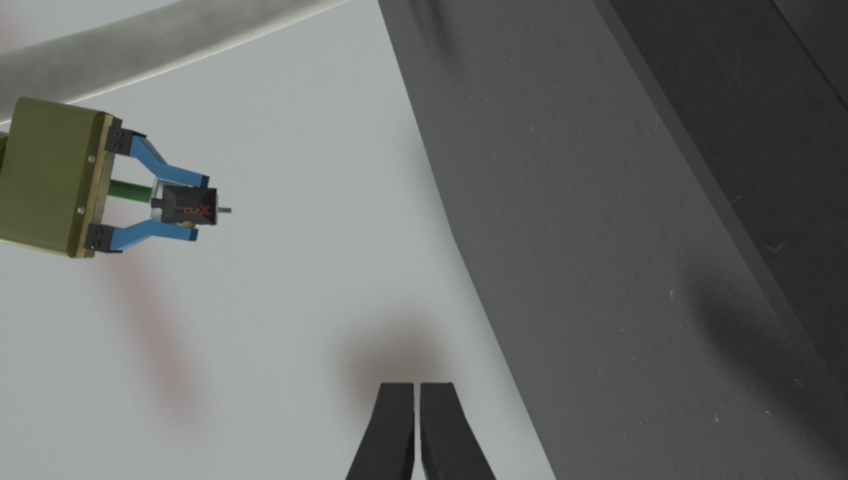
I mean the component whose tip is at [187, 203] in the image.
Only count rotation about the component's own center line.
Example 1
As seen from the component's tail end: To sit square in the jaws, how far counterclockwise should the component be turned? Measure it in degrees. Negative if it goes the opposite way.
9.1
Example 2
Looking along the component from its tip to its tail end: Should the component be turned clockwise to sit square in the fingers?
Yes
